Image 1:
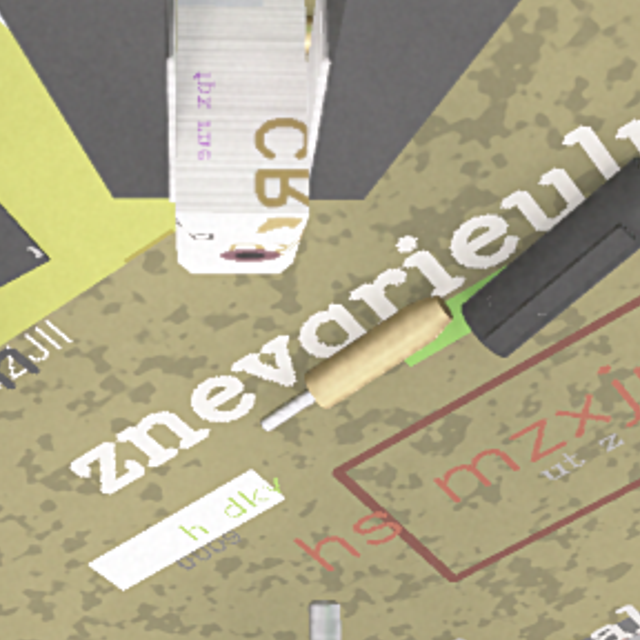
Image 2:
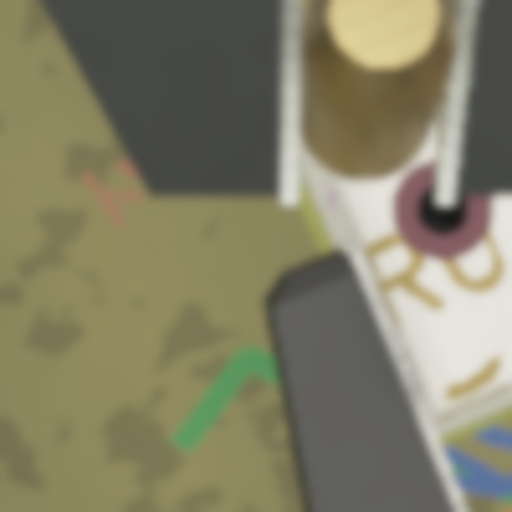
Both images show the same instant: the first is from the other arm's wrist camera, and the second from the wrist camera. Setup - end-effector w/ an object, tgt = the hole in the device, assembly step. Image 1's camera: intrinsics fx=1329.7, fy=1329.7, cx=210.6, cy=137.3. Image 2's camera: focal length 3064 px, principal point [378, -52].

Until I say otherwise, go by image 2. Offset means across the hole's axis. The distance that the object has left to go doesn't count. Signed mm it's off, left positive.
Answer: 8 mm
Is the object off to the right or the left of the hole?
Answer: It's off to the left.
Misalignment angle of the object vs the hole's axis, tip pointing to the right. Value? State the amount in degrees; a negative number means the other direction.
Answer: 0
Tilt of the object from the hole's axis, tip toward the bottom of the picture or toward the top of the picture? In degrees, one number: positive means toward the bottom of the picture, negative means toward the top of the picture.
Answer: -2
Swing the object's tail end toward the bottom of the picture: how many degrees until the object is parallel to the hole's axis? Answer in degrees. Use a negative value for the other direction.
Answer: -2
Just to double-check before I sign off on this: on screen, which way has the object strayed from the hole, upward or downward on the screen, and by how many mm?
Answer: Downward, 3 mm
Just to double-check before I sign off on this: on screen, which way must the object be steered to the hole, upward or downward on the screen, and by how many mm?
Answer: Upward, 3 mm
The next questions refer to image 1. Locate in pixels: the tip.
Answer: [323, 600]
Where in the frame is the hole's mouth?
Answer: [250, 255]
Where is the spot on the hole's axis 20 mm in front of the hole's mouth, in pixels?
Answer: [251, 404]
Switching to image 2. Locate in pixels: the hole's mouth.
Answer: [442, 209]
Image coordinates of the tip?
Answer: [357, 154]
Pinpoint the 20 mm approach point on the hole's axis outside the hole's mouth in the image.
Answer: [457, 167]
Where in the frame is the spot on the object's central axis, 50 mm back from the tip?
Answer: [382, 21]
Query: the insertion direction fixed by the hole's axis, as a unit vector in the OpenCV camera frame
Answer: [-0.04, 0.24, 0.97]
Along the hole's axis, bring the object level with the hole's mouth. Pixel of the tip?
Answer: [341, 250]
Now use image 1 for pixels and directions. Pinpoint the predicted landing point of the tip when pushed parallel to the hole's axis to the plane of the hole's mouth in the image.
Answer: [316, 255]
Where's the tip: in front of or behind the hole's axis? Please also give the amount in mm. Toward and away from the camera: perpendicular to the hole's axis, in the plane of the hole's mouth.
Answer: Behind, 1 mm
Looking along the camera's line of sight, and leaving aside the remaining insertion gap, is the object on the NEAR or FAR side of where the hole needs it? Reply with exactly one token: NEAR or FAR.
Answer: FAR
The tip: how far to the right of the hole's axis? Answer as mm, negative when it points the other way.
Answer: 9
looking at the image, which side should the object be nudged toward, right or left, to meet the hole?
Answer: left
